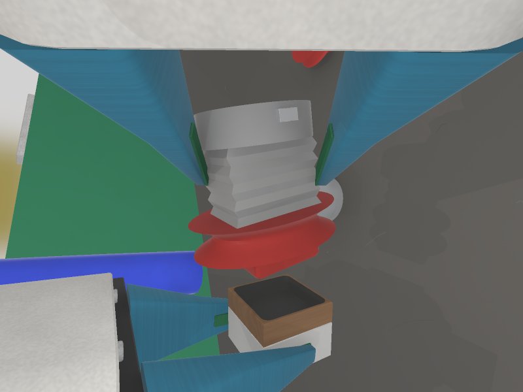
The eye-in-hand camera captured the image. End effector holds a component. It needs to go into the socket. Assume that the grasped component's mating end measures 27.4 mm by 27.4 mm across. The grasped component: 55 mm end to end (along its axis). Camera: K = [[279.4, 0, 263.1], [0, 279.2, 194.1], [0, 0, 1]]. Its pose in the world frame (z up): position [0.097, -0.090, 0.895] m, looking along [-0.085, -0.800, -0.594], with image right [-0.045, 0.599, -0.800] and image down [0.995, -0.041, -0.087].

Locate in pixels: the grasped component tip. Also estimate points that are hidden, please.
[270, 254]

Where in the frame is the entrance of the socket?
[277, 294]

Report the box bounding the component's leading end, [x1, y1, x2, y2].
[227, 236, 318, 280]

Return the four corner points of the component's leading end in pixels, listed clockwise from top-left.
[227, 254], [279, 236], [318, 254], [258, 280]

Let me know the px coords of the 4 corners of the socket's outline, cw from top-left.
[231, 288], [286, 274], [328, 301], [264, 322]

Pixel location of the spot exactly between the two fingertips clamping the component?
[261, 180]

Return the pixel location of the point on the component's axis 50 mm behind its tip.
[254, 124]

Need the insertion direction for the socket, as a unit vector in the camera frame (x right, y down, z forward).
[0.00, 0.99, 0.13]

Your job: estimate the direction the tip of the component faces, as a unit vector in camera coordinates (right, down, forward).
[0.12, 0.97, 0.23]

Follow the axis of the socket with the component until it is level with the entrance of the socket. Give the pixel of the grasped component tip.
[270, 302]

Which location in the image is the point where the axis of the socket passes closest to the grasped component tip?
[278, 248]

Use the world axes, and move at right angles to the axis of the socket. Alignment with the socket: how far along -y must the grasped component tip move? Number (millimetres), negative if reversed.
3.6

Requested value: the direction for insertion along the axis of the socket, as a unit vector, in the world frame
[0.98, -0.15, -0.16]

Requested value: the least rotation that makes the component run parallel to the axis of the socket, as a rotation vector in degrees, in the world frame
[-1, -9, 1]

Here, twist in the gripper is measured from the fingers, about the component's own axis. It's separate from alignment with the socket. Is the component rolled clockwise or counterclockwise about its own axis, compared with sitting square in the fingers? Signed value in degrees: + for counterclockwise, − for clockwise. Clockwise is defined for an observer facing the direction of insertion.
31

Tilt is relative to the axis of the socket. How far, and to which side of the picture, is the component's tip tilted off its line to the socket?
7° to the right

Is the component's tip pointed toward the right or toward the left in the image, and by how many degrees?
Toward the right, 7°

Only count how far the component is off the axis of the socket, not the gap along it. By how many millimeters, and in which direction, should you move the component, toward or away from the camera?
7.2 mm away from the camera

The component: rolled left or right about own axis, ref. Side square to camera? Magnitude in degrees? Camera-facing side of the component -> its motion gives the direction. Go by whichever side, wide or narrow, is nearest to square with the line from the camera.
Right, 29°

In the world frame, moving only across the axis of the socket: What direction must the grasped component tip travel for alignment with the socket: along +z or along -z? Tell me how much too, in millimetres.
-z, 6.7 mm

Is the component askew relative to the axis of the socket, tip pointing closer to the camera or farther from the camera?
Farther

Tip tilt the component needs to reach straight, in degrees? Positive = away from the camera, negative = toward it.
-6°
